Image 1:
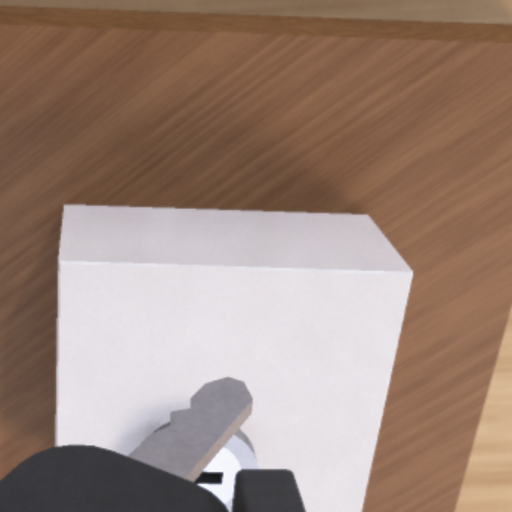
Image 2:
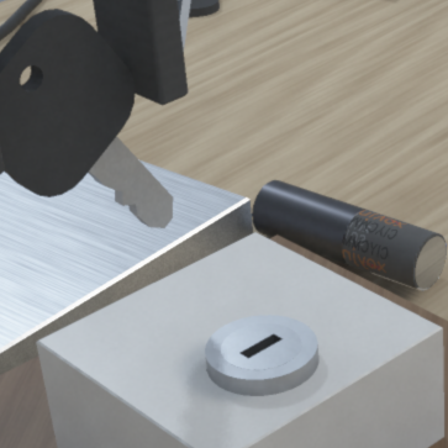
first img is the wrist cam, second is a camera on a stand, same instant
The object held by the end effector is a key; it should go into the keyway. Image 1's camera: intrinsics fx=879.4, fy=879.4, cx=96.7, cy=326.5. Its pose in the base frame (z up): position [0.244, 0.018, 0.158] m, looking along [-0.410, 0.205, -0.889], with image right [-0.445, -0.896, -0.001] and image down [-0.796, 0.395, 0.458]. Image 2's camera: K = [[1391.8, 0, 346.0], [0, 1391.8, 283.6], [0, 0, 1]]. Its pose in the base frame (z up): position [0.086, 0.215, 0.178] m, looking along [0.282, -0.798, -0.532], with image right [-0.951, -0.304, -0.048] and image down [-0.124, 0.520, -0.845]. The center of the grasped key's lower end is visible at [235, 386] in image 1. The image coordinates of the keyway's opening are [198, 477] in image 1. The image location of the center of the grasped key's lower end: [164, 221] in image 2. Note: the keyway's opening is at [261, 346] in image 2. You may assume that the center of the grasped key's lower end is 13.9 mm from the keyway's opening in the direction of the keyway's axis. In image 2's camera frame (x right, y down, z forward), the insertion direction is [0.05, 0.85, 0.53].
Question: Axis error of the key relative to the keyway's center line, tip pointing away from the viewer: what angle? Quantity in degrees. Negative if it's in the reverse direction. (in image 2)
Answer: 22.5

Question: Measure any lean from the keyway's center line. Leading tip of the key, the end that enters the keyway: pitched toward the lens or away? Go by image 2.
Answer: Away

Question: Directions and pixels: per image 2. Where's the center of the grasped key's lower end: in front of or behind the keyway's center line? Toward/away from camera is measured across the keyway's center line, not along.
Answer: Behind

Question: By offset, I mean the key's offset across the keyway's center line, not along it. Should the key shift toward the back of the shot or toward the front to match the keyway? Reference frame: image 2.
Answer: Toward the front

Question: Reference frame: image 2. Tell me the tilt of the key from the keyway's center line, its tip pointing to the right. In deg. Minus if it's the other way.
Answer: 24.1
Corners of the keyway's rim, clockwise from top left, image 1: [174, 470], [223, 471], [222, 484], [173, 483]
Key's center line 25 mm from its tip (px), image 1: [136, 493]
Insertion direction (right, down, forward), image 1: [0.00, -0.46, 0.89]
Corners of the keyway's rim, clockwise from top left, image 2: [239, 353], [273, 333], [283, 339], [248, 358]
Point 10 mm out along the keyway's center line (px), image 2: [256, 295]
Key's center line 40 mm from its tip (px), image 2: [31, 82]
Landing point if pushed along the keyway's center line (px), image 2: [174, 289]
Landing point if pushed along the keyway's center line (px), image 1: [221, 335]

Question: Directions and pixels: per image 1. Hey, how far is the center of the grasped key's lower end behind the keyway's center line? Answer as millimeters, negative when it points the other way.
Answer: -23.8

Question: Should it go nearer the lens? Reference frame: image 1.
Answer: No
